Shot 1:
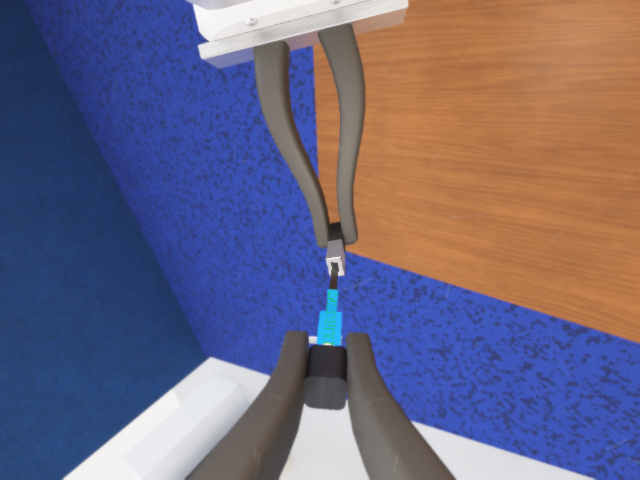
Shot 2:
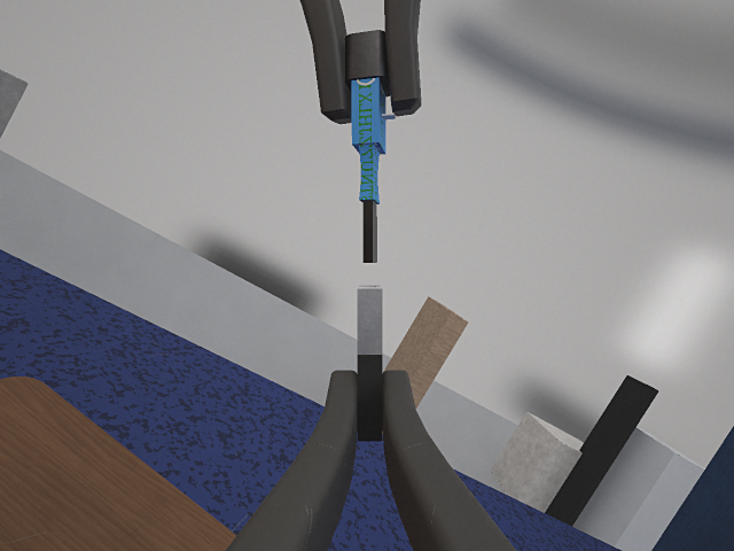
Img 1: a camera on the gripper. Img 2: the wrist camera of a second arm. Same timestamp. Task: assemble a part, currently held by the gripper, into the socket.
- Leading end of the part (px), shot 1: (334, 275)
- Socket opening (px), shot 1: (335, 267)
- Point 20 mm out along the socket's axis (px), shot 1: (332, 295)
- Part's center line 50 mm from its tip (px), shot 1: (326, 375)
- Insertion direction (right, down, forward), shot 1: [0.08, -0.44, 0.90]
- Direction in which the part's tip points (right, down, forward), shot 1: [0.08, -0.44, 0.90]
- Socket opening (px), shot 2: (369, 286)
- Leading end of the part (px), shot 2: (369, 262)
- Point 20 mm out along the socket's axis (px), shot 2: (369, 208)
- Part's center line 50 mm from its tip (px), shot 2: (369, 68)
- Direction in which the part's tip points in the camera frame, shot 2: [0.00, 1.00, 0.01]
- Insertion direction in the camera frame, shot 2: [0.00, 1.00, 0.01]
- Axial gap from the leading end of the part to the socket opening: 6 mm
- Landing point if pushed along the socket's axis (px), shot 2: (369, 286)
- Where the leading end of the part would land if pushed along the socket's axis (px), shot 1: (335, 267)
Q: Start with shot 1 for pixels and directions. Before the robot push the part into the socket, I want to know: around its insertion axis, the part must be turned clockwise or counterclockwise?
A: Counterclockwise
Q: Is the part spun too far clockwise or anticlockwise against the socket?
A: clockwise
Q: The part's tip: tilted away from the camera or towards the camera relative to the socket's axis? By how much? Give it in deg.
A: 0°
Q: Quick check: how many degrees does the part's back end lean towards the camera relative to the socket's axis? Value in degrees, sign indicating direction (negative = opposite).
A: 0
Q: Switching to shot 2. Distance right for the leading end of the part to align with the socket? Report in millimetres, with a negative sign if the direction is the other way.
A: 0
